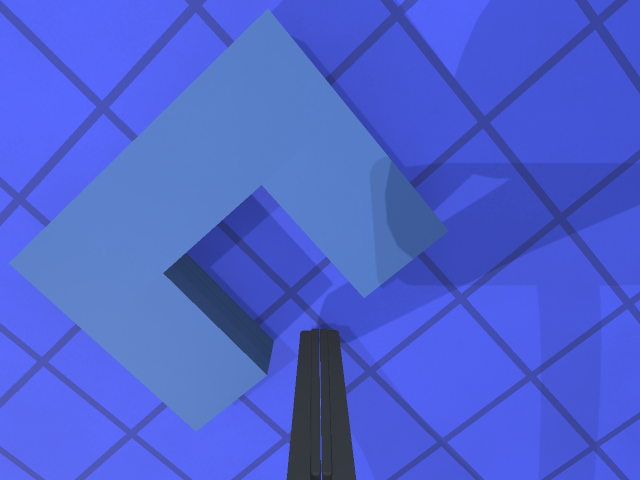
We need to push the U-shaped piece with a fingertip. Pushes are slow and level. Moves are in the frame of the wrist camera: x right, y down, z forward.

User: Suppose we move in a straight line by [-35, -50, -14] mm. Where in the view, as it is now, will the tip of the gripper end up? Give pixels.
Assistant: [185, 162]

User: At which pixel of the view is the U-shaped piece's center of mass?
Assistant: [224, 226]

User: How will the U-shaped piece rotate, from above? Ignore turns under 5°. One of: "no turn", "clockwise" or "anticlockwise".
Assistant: no turn

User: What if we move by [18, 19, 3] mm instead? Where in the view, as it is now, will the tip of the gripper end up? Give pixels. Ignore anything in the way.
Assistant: [380, 400]
